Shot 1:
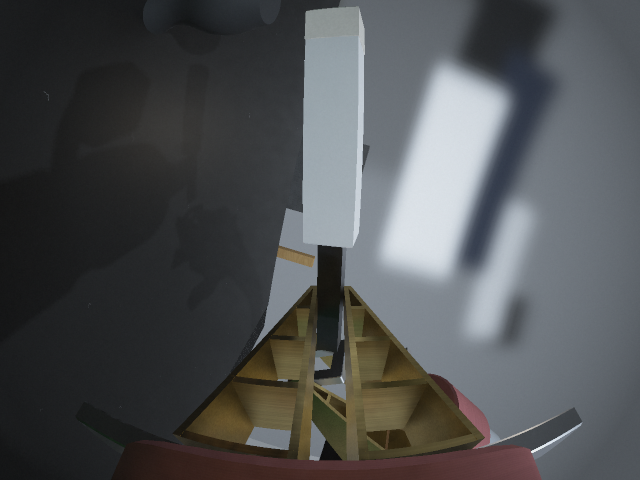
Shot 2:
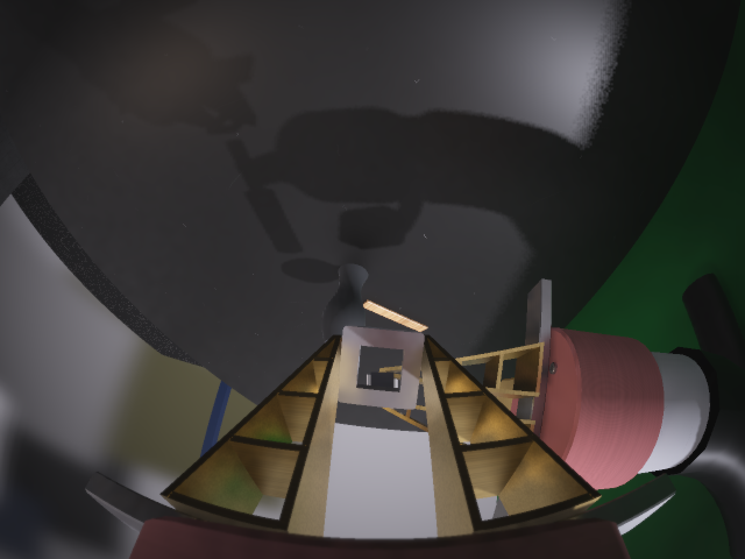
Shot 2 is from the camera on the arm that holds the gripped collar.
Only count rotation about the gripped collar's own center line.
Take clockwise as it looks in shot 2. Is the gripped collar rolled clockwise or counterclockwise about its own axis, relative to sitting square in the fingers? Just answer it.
Clockwise
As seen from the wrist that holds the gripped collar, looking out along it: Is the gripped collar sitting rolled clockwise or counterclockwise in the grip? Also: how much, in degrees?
6° clockwise
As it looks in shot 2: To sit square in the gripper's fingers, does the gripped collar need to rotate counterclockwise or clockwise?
Counterclockwise
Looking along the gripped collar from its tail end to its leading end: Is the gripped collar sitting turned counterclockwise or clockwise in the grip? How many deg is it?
6° clockwise
